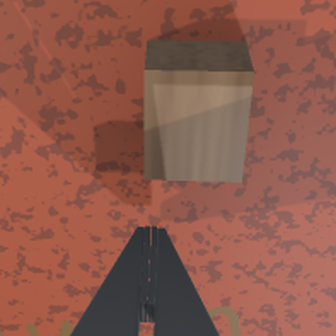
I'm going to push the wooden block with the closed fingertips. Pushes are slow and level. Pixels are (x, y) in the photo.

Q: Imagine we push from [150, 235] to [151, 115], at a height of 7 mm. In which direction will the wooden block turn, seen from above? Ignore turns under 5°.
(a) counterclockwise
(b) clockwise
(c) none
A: b
